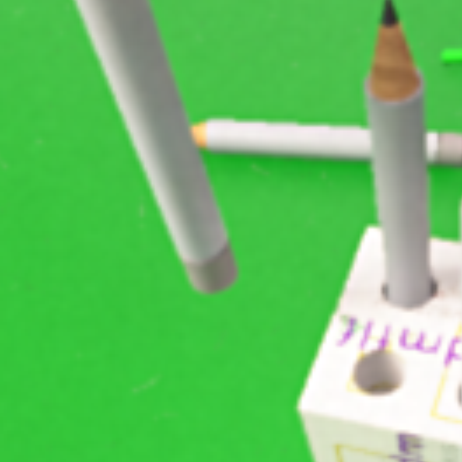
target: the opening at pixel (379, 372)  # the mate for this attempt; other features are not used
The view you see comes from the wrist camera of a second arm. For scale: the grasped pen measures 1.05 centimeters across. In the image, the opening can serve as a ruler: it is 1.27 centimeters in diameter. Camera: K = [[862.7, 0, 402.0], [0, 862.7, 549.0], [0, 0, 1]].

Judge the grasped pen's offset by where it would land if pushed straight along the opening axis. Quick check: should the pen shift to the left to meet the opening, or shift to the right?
It should shift to the right.

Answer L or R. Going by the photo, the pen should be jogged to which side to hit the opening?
R

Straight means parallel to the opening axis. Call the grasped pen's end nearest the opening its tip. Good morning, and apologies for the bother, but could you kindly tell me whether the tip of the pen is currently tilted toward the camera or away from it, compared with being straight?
Toward

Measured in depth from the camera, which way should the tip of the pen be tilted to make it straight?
Away from the camera

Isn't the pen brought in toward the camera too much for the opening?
No

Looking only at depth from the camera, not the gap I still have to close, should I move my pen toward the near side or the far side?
Toward the near side.

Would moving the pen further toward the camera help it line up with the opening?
Yes
